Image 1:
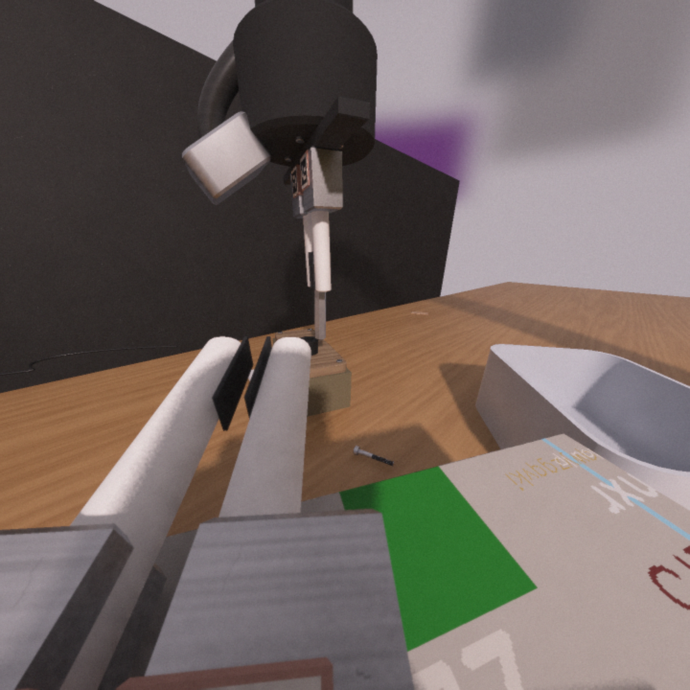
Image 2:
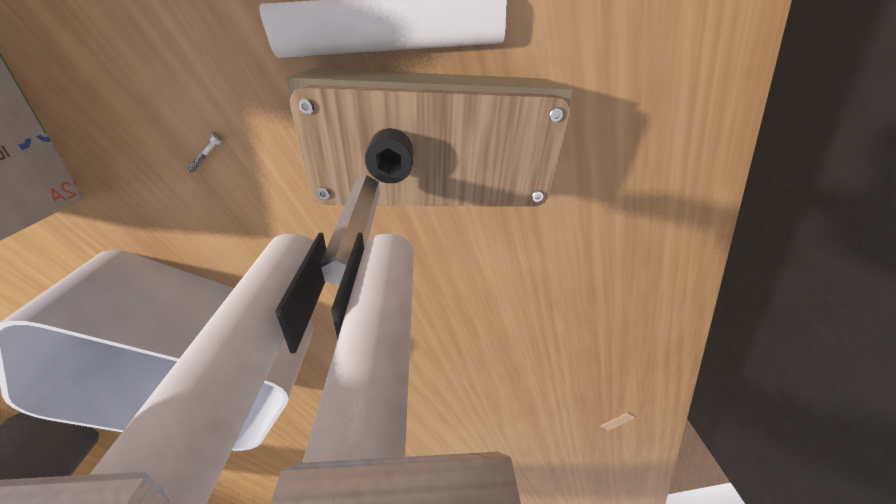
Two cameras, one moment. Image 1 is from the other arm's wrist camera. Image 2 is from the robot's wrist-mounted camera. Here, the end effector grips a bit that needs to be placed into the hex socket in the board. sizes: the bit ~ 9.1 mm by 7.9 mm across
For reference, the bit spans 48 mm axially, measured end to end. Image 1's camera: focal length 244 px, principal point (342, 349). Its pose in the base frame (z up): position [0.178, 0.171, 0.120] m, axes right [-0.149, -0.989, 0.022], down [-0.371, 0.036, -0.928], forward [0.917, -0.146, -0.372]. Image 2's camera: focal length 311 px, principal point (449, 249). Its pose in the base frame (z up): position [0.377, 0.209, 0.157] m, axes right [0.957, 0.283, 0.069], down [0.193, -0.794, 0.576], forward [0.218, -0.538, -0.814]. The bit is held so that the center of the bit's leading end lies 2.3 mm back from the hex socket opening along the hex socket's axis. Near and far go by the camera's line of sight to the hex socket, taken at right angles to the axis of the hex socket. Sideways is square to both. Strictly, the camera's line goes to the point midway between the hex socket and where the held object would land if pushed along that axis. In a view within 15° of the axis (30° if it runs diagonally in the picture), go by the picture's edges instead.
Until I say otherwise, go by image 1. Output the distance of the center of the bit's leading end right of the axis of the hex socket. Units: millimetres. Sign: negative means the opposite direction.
10.0

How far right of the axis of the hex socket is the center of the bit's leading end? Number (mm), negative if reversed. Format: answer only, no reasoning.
10.0

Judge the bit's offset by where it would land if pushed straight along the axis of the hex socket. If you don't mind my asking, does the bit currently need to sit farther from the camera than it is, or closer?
farther

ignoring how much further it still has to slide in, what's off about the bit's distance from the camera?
it's too close

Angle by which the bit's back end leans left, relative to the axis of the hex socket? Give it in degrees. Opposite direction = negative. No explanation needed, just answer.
-1

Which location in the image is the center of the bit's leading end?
(320, 338)

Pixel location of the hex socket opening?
(308, 339)

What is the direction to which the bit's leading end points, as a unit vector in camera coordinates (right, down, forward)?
[-0.03, 0.93, 0.37]

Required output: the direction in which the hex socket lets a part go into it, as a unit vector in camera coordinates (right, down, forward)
[-0.02, 0.93, 0.37]

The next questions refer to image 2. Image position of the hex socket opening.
(388, 161)

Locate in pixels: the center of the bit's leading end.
(368, 186)

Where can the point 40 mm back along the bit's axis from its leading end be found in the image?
(345, 254)

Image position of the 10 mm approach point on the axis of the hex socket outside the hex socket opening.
(386, 172)

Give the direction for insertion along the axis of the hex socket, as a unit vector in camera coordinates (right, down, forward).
[-0.07, -0.58, 0.81]

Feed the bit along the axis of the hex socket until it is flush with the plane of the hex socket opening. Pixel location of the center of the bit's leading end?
(369, 183)

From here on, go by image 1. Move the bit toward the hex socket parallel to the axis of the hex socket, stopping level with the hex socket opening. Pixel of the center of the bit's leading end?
(320, 340)
